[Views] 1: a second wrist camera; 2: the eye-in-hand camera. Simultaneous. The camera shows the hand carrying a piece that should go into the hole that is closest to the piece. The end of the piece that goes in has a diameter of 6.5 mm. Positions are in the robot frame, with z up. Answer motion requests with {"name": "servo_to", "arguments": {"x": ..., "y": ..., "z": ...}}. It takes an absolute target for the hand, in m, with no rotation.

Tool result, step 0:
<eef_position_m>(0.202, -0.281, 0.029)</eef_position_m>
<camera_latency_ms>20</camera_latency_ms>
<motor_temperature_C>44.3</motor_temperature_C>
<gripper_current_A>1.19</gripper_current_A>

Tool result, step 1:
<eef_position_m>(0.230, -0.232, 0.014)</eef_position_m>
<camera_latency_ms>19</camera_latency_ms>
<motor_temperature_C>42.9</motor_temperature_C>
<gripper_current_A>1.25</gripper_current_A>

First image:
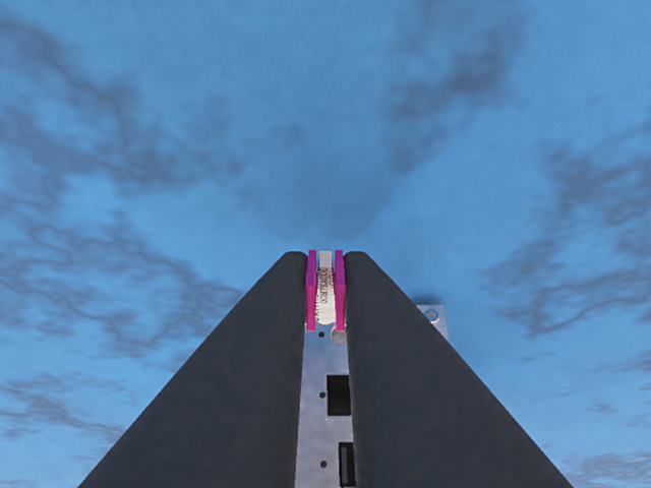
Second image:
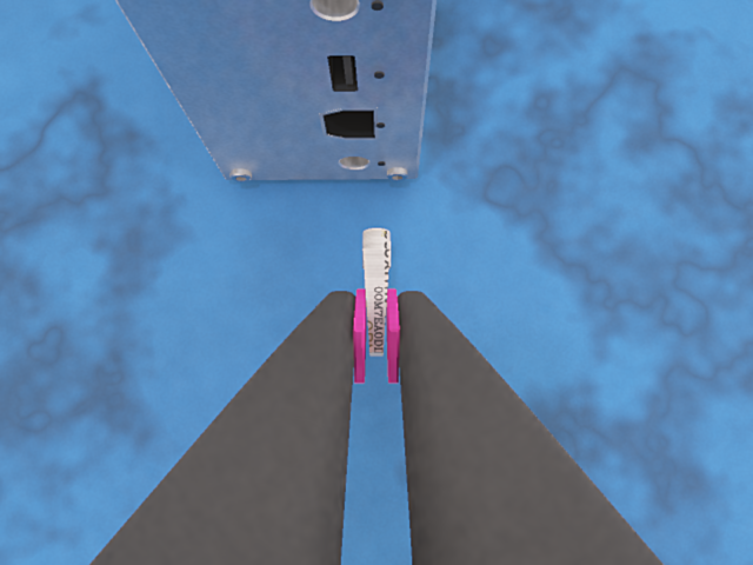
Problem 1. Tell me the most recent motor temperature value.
42.9 C
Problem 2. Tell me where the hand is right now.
(0.230, -0.232, 0.014)
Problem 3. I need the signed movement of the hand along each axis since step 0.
(0.028, 0.049, -0.015)
